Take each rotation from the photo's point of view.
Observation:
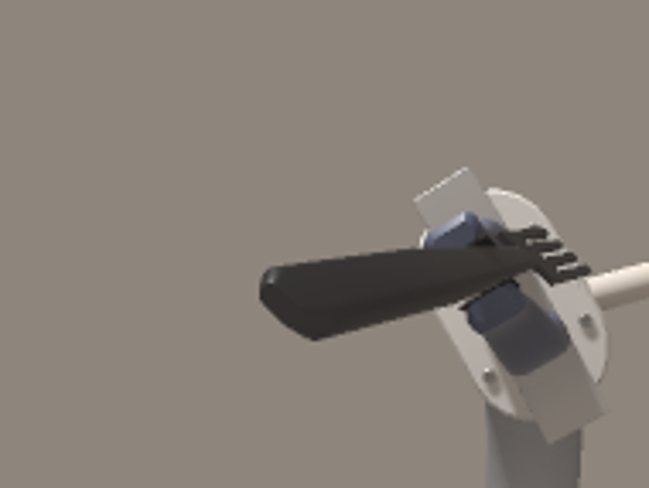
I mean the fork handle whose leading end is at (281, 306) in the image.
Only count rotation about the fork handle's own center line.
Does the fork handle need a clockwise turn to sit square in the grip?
yes
